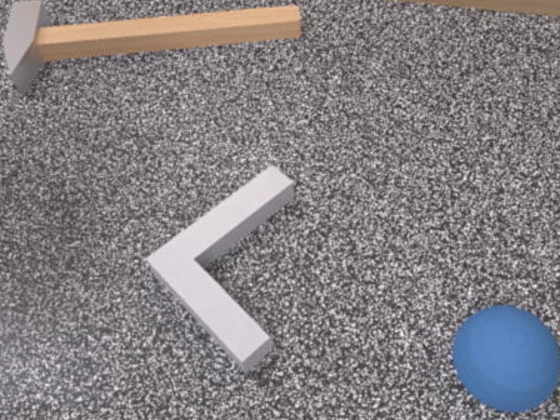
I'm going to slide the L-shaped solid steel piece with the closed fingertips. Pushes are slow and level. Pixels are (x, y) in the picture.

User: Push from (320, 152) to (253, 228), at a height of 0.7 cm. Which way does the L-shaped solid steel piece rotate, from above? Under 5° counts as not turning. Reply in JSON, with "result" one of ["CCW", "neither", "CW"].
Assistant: {"result": "neither"}
